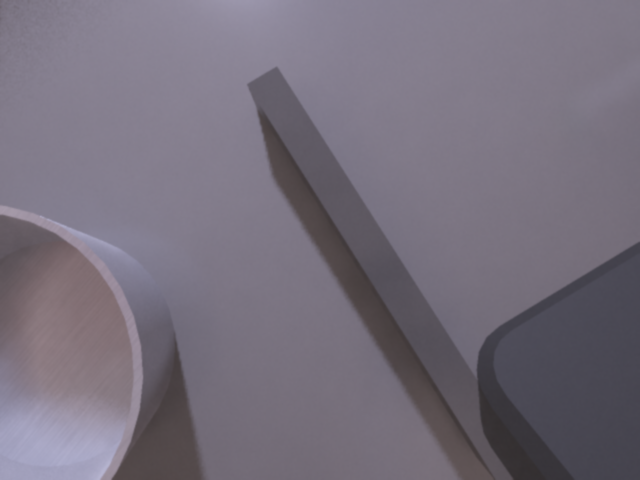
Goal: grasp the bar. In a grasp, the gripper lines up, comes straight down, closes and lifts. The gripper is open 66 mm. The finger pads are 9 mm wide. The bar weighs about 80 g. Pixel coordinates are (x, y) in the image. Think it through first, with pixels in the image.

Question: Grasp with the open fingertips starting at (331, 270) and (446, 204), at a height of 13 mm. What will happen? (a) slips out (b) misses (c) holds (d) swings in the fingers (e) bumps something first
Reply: Way in: clear.
The fingers overlap it by 11 mm from their tips.
Width at the pads: 16 mm
Once gripped, the pads press on it head-on.
Weight: about 80 g
Center of mass: (379, 267), 10 mm horizontally from the middle of where it's gripped
The pads can hold that.
Answer: c
